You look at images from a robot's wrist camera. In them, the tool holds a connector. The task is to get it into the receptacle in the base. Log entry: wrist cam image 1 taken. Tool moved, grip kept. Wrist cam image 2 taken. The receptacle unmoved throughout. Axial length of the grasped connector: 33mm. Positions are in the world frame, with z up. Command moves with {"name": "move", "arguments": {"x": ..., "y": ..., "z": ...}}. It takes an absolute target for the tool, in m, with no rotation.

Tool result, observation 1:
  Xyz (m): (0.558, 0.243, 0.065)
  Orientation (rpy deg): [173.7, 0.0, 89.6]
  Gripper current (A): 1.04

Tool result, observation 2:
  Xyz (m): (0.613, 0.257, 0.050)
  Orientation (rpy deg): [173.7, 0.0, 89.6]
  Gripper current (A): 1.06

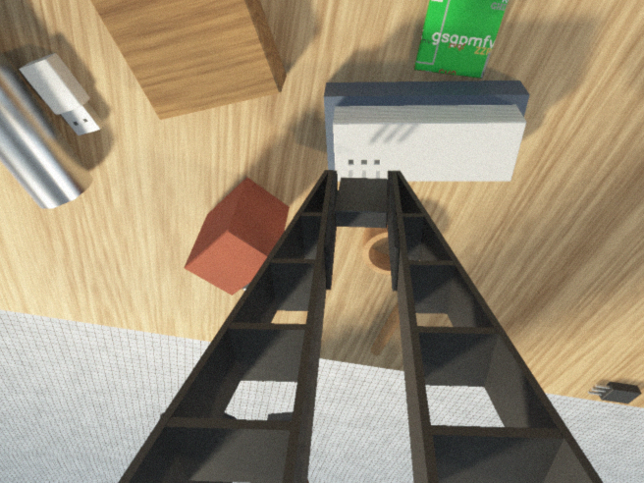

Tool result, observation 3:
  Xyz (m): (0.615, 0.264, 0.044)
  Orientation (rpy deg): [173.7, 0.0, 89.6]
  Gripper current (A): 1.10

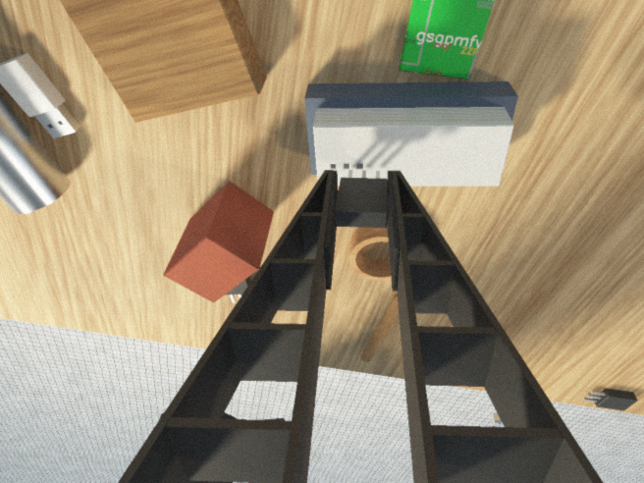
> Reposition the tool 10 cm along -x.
{"name": "move", "arguments": {"x": 0.515, "y": 0.264, "z": 0.044}}
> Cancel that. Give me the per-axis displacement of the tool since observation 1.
(0.057, 0.021, -0.021)
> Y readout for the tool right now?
0.264
